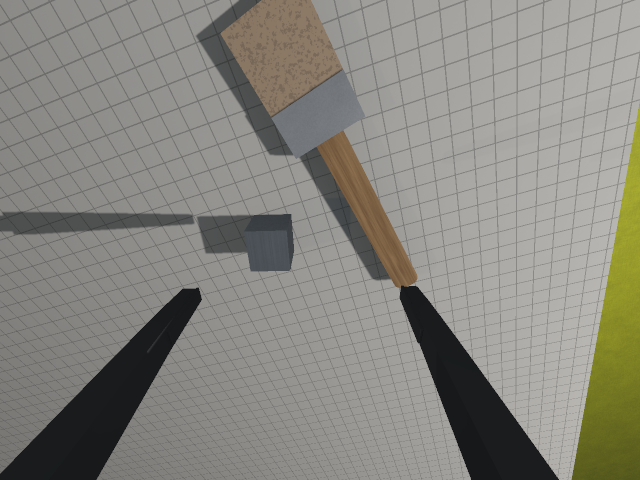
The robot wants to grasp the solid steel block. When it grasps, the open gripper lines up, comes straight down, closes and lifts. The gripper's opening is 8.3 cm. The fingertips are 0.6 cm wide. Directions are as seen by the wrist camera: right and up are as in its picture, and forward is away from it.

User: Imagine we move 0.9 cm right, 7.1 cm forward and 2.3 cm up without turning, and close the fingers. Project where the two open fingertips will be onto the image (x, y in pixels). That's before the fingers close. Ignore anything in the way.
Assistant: (259, 239) and (382, 237)

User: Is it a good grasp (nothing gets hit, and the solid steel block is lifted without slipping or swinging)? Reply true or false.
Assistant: false

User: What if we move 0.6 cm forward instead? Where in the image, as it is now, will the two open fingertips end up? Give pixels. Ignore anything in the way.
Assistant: (206, 290) and (395, 288)

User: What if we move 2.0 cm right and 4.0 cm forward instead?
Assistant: (266, 279) and (414, 277)

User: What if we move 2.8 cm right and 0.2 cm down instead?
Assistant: (268, 297) and (468, 295)

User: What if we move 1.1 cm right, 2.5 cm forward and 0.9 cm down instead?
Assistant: (244, 302) and (408, 300)

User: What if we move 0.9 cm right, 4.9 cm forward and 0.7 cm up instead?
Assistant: (251, 265) and (391, 263)

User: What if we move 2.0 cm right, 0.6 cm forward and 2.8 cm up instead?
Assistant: (250, 227) and (441, 225)

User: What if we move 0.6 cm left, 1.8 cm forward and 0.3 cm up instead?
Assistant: (203, 279) and (375, 277)
